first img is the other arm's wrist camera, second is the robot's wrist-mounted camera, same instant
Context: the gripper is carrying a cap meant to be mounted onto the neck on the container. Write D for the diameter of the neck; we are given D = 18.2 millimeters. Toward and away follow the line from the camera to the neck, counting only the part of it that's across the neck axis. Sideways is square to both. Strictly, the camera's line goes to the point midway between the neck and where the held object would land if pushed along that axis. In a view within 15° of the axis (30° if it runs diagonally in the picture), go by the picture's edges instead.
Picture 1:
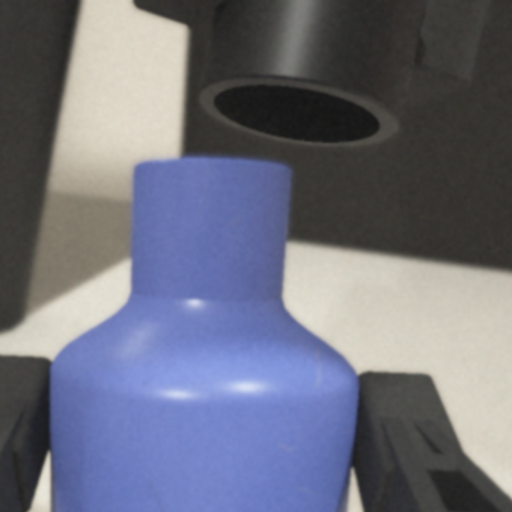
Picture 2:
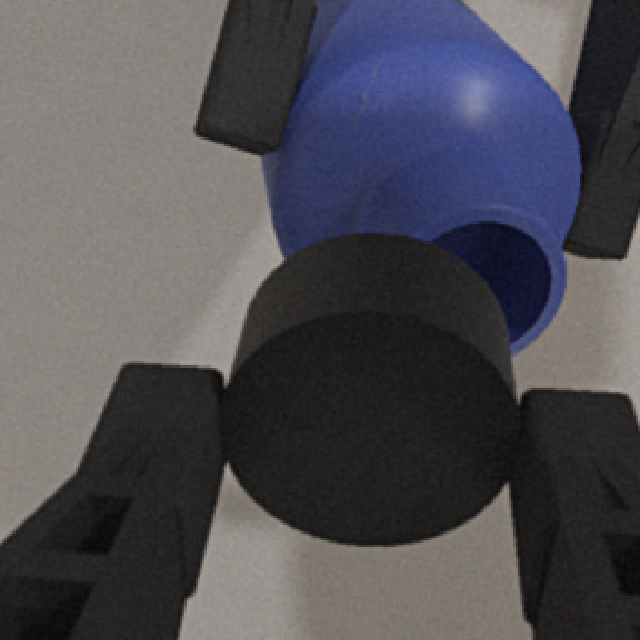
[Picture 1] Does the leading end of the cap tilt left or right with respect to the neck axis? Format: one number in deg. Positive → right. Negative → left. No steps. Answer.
-9
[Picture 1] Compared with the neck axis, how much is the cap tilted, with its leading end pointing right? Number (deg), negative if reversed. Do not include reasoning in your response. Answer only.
-9
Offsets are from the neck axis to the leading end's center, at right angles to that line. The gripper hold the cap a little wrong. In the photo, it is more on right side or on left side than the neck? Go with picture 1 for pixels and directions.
Right side
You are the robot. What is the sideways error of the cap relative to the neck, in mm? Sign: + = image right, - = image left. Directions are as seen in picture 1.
+9.4 mm
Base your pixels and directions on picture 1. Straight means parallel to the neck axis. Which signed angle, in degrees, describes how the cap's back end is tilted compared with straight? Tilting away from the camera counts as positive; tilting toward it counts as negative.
+7°
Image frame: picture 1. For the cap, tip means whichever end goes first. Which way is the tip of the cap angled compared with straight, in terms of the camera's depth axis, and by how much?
Toward the camera, 7°
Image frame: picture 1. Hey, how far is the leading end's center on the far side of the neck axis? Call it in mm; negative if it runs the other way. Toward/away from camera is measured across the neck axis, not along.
6.1
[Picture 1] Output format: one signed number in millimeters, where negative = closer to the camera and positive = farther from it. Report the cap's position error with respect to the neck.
6.1
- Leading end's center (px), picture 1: (294, 116)
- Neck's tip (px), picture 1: (211, 167)
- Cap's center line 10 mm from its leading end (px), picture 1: (313, 32)
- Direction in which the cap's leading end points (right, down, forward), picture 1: [-0.20, 0.98, 0.08]
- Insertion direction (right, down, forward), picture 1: [-0.03, 0.98, 0.18]
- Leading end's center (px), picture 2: (373, 349)
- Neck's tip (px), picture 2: (476, 292)
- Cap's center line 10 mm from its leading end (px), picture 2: (369, 415)
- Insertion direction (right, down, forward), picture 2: [-0.09, -0.54, 0.84]
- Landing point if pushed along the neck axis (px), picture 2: (362, 314)
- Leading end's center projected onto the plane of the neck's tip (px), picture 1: (291, 173)
